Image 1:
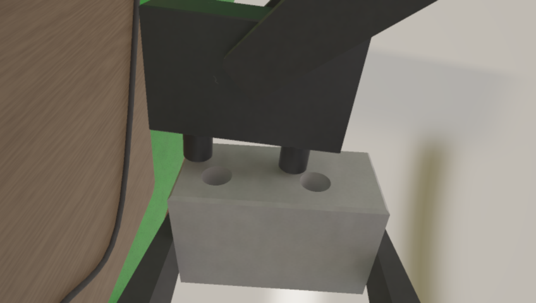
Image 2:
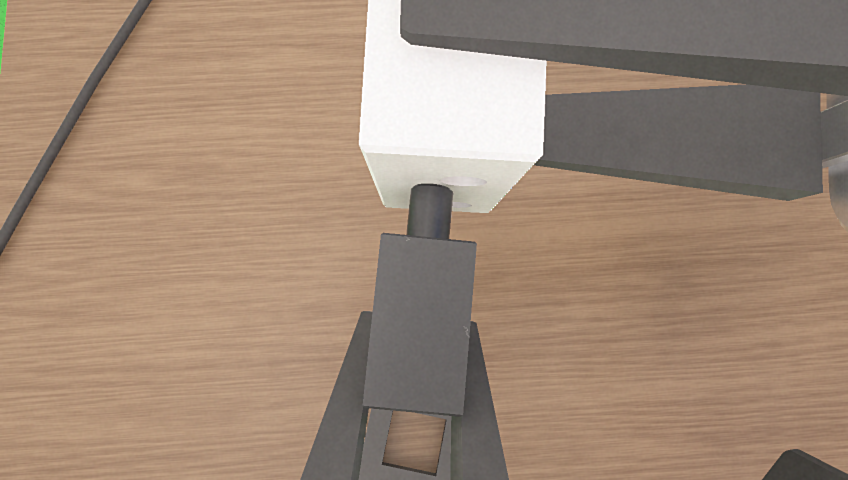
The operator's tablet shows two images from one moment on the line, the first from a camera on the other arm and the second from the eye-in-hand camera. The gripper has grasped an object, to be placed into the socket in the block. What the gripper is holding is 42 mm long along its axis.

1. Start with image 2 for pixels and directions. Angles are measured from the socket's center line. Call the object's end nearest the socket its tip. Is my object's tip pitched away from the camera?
Yes.
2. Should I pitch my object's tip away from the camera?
No.
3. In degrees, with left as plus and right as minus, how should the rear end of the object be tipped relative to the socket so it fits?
-2°
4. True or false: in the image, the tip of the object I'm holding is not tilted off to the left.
True
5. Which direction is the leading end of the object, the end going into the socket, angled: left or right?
right
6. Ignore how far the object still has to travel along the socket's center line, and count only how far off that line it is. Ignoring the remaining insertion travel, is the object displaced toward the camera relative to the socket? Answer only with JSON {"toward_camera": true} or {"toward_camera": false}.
{"toward_camera": false}
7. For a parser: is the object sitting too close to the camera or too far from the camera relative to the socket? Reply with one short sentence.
It is too far from the camera.
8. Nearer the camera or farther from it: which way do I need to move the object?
Nearer the camera.
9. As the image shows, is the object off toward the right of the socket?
No
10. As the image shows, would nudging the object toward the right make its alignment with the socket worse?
No
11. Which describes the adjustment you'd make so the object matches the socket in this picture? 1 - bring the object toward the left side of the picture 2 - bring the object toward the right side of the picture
2
